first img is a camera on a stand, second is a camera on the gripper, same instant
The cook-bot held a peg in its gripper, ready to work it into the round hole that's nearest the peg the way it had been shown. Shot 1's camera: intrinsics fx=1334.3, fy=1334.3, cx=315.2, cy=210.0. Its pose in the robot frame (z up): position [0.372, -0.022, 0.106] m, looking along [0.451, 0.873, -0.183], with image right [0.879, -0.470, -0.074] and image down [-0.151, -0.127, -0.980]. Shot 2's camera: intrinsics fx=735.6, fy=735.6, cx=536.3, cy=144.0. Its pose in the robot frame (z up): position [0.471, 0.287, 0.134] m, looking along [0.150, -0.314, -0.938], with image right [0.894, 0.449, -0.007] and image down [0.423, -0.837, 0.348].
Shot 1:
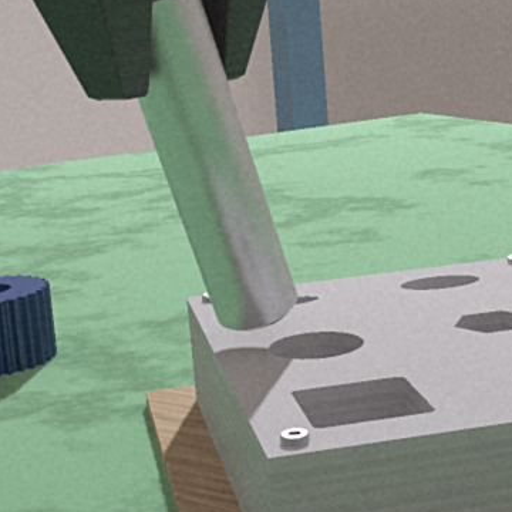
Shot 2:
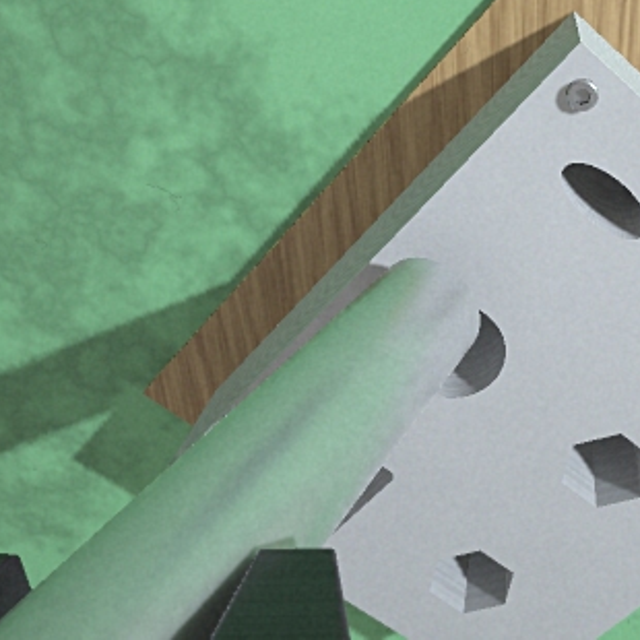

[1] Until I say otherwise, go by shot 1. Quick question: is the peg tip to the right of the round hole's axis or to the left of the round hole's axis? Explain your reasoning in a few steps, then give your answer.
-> Tip at (259, 310), round hole at (316, 345)
Gap along the axis ≈ 6.3 mm
Pushed straight in, it lands at (261, 340)
Its miss has a component of 54.1 px left
Scale that way ≈ 4.86 px/mm
Offset = 54.1 / 4.86 = 11.1 mm
Answer: left
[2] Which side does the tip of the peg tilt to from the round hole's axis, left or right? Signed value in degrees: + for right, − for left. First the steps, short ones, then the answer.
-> Tip at (259, 310)
50 mm back along its center line: (183, 93)
If it were straight, that would be at (238, 70)
The difference has a component of 54.0 px left
At about 5.11 px/mm, that's 54.0 / 5.11 = 10.6 mm
Its tail end leans asin(10.6 / 50) = 12° that way, so its tip points right
Answer: 12
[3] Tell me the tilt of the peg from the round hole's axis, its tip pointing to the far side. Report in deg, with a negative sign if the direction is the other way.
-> 15
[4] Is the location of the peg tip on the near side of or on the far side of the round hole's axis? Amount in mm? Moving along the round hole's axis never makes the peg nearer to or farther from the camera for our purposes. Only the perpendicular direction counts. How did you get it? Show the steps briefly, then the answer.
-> Shot 1: tip at (259, 310), round hole at (316, 345)
Shot 2: tip at (431, 305), round hole at (448, 350)
Let g be the gap along the axis, d the offset away from shot 1's camera, and s the offset to the right in shot 1
s ≈ -11.1 mm
In shot 1 it looks 7.9 mm out along the axis: 0.96 g + 0.28 d + 0.01 s = 7.9
In shot 2 it looks -6.3 mm out along the axis: 0.6 g - 0.61 d + 0.52 s = -6.3
Solving: g = 6.3 mm, d = 7.1 mm
Answer: 7.1 mm to the far side
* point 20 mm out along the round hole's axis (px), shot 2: (431, 435)
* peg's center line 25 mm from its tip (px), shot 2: (339, 406)
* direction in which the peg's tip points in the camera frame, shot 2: [0.33, -0.31, 0.89]
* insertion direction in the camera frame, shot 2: [0.01, -0.35, 0.94]
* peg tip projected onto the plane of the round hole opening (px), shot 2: (436, 283)
